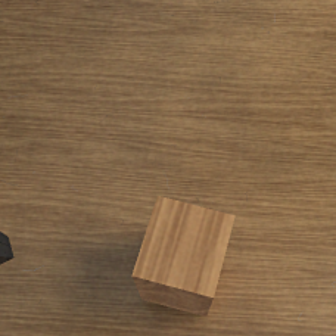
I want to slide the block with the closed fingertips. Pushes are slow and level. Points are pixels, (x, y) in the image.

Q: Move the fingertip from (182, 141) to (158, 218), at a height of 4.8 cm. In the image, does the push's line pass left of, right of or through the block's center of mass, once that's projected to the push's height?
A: Left of it

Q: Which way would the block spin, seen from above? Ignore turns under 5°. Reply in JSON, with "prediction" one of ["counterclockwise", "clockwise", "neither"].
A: {"prediction": "counterclockwise"}
